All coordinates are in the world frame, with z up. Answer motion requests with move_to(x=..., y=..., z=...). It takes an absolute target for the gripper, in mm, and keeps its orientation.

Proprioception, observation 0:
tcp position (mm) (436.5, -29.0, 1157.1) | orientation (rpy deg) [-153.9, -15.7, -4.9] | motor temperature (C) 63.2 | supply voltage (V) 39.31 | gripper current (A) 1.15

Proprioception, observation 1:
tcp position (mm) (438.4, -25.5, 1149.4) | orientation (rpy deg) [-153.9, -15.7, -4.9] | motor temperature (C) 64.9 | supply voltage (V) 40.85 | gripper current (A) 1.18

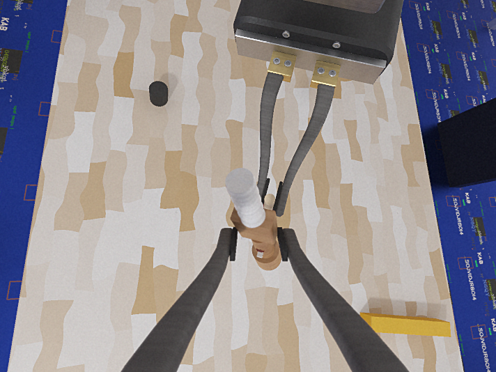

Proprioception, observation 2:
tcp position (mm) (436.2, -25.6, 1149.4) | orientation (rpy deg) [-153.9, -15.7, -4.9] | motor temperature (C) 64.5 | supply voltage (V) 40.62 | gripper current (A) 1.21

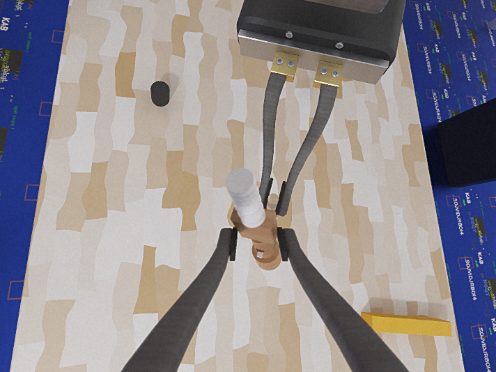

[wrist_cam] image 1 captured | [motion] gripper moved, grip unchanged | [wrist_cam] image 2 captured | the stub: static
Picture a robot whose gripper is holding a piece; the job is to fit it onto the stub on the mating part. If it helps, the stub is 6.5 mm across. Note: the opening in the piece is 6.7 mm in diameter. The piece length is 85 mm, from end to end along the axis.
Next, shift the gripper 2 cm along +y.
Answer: move_to(x=436.2, y=-5.6, z=1149.4)
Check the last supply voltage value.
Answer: 40.62 V
